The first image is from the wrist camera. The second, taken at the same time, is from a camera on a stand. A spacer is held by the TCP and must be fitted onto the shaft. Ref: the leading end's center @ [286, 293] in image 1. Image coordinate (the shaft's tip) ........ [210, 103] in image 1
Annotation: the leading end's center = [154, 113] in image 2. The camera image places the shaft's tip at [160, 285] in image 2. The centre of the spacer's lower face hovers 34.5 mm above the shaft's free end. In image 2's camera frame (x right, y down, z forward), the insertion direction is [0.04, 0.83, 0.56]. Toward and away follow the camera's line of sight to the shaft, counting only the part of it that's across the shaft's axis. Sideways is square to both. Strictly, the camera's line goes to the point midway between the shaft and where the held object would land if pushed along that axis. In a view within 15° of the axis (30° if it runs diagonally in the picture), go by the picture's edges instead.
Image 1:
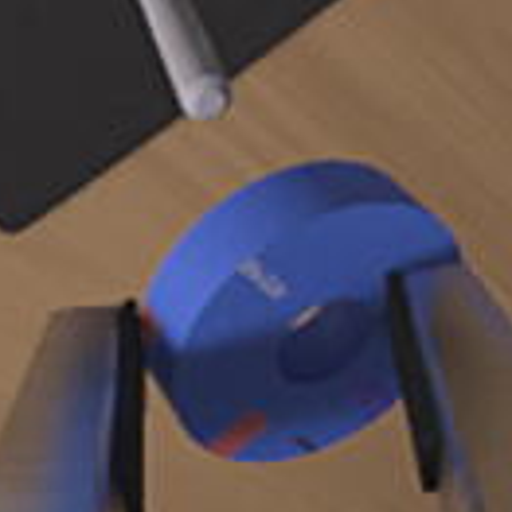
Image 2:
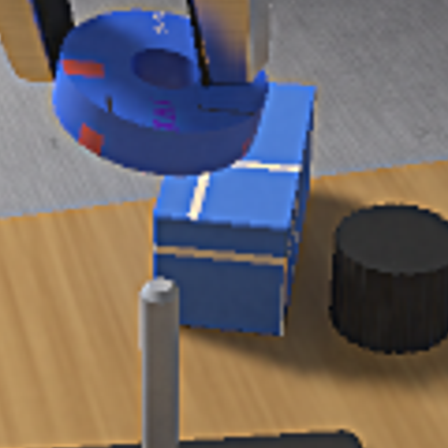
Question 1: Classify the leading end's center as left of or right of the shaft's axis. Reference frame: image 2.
Left
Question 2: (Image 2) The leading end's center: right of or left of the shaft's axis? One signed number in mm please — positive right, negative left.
-1
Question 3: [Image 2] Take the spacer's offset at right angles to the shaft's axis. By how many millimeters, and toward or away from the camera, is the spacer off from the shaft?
2 mm toward the camera.
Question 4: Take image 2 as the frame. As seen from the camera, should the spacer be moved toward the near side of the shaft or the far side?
far
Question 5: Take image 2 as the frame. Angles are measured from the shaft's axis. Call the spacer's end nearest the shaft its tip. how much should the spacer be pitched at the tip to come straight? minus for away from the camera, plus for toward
+5°
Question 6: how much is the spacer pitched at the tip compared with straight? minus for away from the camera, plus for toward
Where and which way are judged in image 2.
-5°
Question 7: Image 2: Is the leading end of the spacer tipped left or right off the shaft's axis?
Left
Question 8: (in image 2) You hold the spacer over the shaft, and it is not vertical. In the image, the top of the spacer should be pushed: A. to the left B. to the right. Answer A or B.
A
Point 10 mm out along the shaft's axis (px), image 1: [228, 146]
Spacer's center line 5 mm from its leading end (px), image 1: [309, 321]
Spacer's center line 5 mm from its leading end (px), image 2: [160, 87]
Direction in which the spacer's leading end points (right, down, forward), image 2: [-0.15, 0.76, 0.63]
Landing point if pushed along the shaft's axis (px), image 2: [153, 292]
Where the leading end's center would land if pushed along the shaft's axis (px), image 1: [211, 120]
